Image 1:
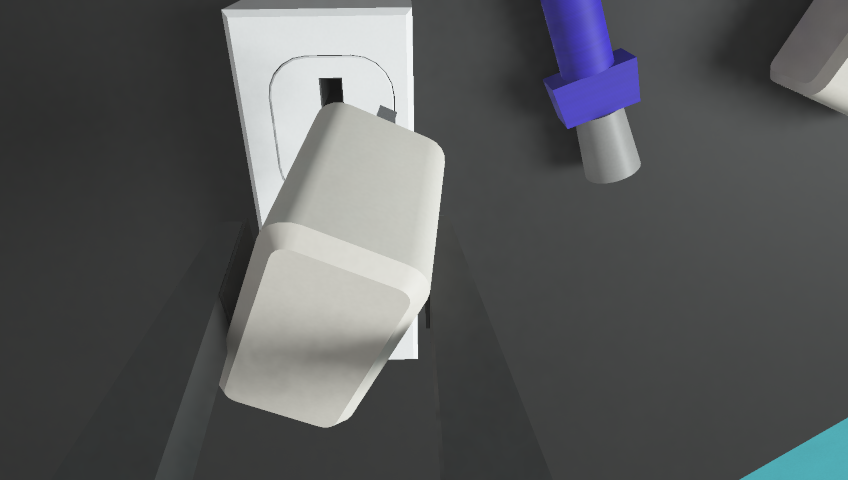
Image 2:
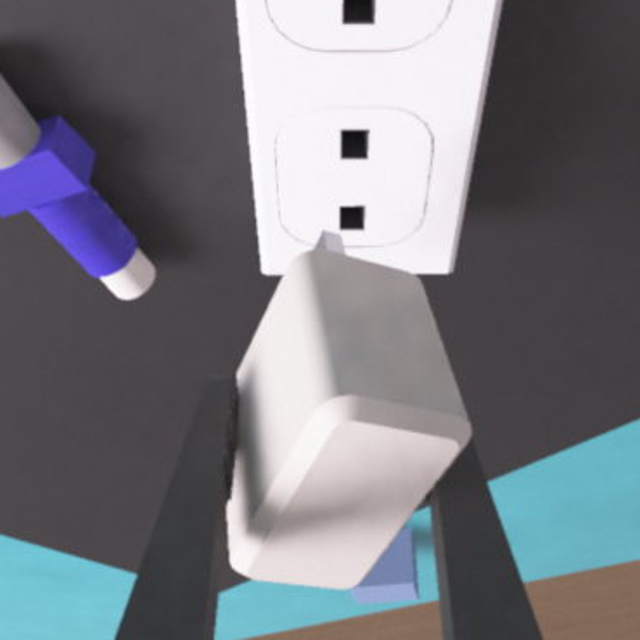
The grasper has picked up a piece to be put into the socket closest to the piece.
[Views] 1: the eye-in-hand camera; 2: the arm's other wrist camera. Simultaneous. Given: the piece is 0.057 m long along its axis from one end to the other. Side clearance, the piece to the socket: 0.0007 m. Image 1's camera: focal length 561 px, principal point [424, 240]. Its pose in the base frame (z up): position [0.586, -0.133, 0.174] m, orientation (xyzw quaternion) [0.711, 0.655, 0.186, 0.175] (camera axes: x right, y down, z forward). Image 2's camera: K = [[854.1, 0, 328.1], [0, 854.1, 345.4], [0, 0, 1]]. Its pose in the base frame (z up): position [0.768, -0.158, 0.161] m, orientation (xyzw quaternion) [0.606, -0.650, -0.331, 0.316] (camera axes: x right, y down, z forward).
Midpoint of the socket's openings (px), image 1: [335, 133]
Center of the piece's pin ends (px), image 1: [367, 156]
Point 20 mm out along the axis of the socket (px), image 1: [326, 159]
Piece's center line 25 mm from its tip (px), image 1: [347, 223]
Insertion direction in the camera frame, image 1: [-0.04, -0.49, 0.87]
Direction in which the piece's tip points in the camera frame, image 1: [0.09, -0.65, 0.75]
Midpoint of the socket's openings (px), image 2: [353, 183]
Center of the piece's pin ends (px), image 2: [304, 284]
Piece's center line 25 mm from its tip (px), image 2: [320, 369]
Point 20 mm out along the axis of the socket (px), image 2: [355, 251]
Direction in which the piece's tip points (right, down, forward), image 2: [-0.14, -0.68, 0.72]
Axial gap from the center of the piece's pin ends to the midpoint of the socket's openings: 26 mm
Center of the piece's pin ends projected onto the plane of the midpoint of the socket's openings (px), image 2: [305, 193]
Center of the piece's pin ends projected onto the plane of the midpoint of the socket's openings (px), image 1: [372, 122]
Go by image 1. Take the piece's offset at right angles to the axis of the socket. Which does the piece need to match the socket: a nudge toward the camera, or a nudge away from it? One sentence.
It needs a nudge away from the camera.
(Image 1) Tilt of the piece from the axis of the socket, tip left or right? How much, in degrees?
4° right
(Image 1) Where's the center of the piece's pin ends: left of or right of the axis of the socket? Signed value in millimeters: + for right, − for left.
9
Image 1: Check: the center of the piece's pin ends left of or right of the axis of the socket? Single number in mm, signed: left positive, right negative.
-9
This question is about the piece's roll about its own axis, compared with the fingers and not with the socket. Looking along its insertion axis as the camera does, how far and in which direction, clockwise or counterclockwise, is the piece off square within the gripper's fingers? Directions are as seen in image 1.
It's 23° clockwise off square in the fingers.
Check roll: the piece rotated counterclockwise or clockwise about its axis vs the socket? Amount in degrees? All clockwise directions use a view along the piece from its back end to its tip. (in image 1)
24° clockwise
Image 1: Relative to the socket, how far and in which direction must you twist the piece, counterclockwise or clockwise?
Twist it 24° counterclockwise.
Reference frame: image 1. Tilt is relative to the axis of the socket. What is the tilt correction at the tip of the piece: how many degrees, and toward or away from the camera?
13° away from the camera
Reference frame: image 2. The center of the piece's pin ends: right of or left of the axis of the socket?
Left
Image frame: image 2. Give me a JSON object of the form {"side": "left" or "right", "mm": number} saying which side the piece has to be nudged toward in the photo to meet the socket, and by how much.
{"side": "right", "mm": 11}
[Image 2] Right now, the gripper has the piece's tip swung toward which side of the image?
Left
